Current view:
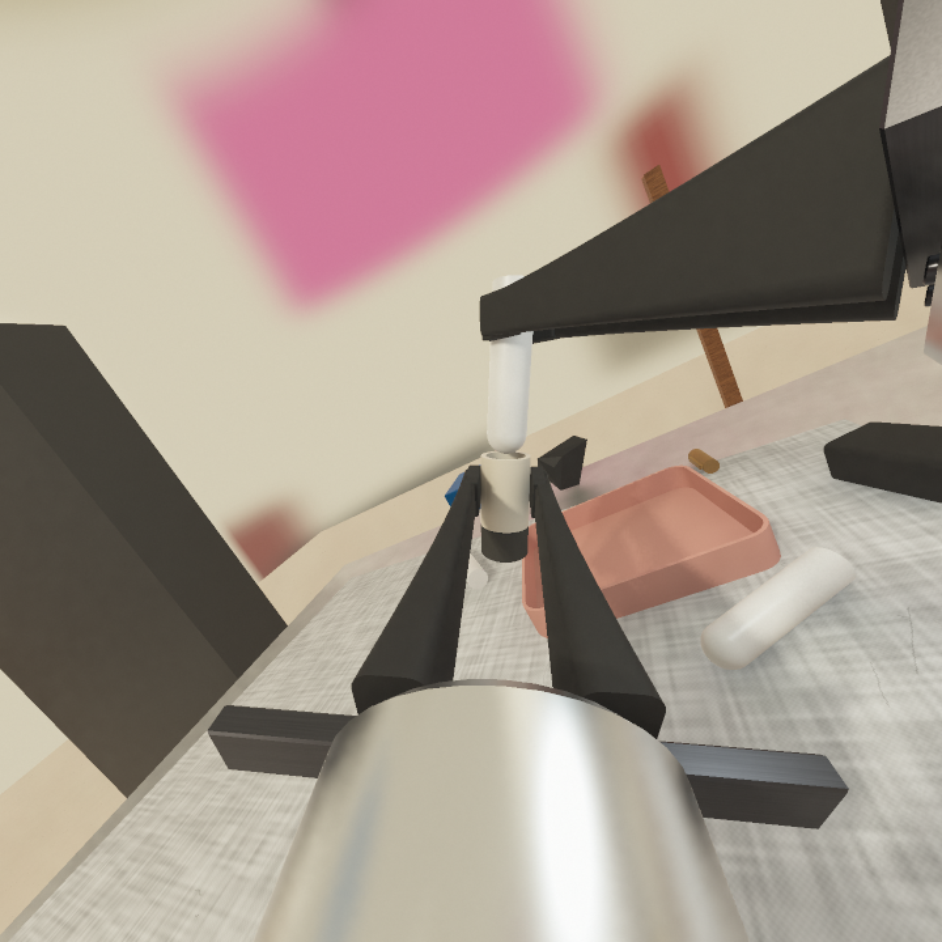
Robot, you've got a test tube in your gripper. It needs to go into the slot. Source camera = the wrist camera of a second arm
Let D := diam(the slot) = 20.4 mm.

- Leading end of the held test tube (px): (505, 453)
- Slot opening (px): (505, 455)
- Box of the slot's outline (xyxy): [485, 451, 525, 459]
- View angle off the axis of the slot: 79 degrees
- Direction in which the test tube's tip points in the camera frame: [-0.03, 0.98, 0.21]
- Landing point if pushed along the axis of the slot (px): (505, 455)
